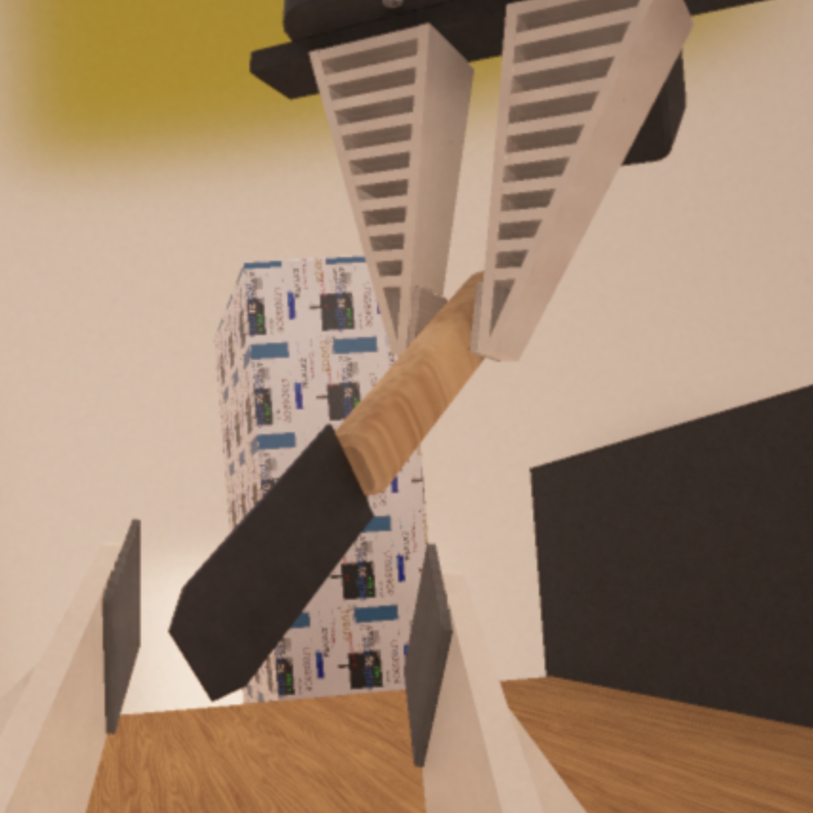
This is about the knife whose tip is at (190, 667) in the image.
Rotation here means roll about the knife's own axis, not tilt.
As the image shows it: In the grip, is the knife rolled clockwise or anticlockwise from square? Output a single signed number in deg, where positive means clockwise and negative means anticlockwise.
-14
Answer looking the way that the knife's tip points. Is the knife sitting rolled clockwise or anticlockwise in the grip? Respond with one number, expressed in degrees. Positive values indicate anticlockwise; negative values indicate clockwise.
-14
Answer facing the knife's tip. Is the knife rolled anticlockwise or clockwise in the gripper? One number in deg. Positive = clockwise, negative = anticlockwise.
-14
